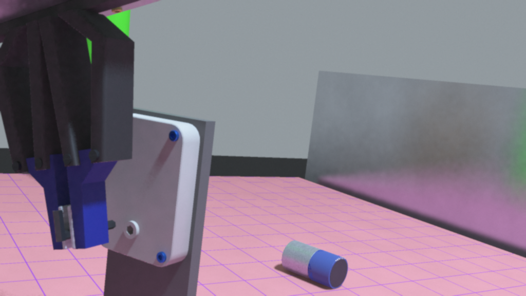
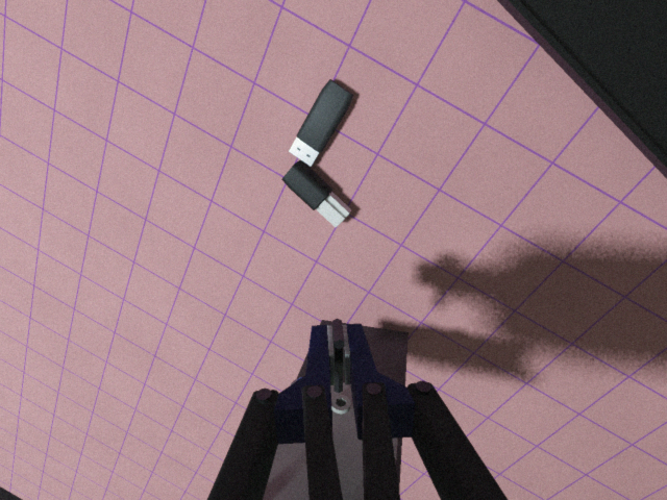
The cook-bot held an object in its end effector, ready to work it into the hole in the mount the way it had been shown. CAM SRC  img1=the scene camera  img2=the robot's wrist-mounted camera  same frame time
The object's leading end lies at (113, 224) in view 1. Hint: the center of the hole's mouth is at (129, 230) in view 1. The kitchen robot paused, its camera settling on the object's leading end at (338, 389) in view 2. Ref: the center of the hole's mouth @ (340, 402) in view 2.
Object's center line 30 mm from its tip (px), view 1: (62, 235)
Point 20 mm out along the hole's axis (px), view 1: (98, 237)
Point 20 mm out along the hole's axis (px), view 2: (342, 366)
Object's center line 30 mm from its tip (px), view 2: (337, 329)
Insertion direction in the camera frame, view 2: [-0.01, 0.92, 0.40]
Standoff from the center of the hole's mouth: 12.0 mm
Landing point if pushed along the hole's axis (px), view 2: (337, 411)
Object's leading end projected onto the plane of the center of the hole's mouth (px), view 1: (131, 220)
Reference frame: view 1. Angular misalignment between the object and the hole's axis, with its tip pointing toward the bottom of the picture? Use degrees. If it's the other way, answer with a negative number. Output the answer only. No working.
-0.9
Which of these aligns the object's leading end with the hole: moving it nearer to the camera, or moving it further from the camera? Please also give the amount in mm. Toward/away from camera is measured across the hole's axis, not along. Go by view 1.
Further, 2.2 mm
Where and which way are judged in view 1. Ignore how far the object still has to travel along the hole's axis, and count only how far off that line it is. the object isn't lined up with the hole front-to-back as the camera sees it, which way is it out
forward, toward the camera
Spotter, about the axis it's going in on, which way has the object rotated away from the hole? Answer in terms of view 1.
Counterclockwise
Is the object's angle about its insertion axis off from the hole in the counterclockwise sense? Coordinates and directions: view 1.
Yes.
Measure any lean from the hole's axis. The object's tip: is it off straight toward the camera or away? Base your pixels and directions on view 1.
Away, by 1.7°.
